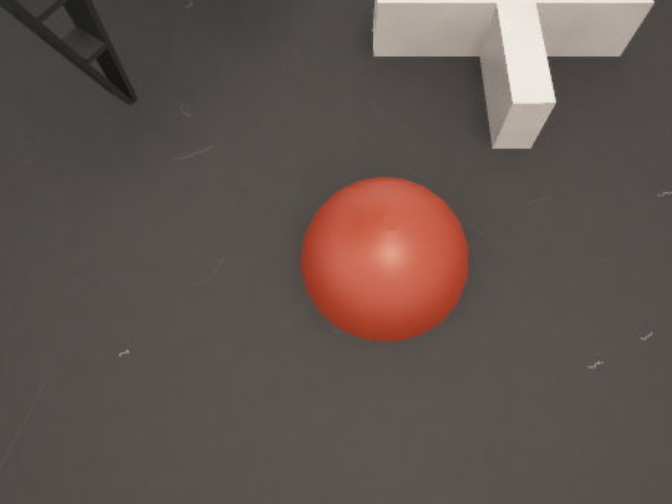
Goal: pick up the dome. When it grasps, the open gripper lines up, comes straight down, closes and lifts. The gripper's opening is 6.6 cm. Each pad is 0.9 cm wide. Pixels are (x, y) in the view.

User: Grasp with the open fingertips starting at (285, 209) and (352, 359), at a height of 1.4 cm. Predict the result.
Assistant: It slips out as the fingers close.
